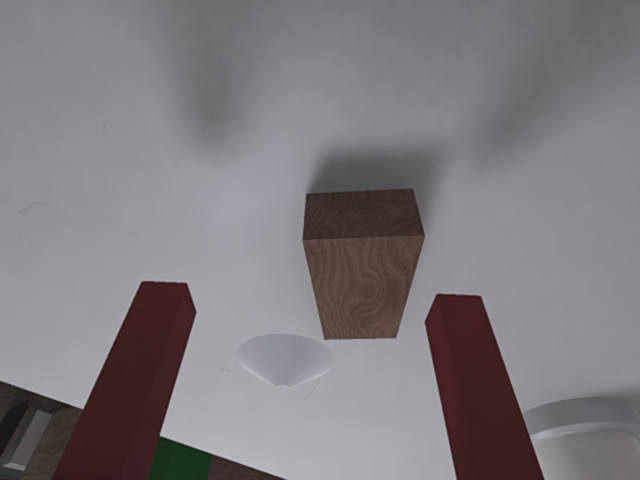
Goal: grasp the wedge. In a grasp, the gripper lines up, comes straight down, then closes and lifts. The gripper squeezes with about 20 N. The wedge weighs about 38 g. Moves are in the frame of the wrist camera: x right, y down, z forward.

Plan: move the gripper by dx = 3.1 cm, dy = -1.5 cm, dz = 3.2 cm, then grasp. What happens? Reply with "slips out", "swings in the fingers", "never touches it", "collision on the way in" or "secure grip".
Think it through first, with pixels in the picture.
Open fingertips: (295, 248) and (482, 256)
Their height above the table: 1.1 cm
Way in: clear.
The fingers overlap it by 1.3 cm from their tips.
Width at the pads: 4.1 cm
Once gripped, the pads press on it head-on.
Weight: about 38 g
Center of mass: (360, 272), 1.6 cm horizontally from the middle of where it's gripped
The pads can hold that.
Answer: secure grip

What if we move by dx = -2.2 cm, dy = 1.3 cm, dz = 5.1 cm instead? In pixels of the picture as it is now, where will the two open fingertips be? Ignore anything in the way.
(182, 307) and (349, 314)

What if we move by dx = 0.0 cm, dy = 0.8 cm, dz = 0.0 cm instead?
(193, 321) and (429, 331)

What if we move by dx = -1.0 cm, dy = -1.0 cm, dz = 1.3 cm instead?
(177, 262) and (390, 272)

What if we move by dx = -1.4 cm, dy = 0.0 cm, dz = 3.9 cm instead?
(192, 283) and (371, 290)
